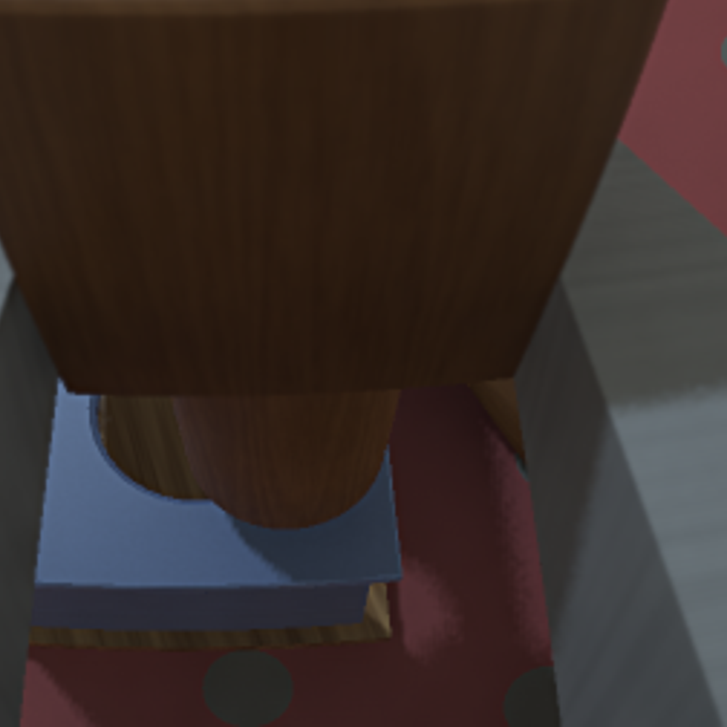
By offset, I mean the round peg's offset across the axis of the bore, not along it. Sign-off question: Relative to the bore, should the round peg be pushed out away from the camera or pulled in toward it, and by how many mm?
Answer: Out away from the camera, 10.4 mm

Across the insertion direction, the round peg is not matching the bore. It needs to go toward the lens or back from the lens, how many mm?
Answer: Back from the lens, 10.4 mm.

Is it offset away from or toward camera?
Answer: Toward

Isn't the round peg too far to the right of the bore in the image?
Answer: Yes

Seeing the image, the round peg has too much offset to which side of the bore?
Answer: The right
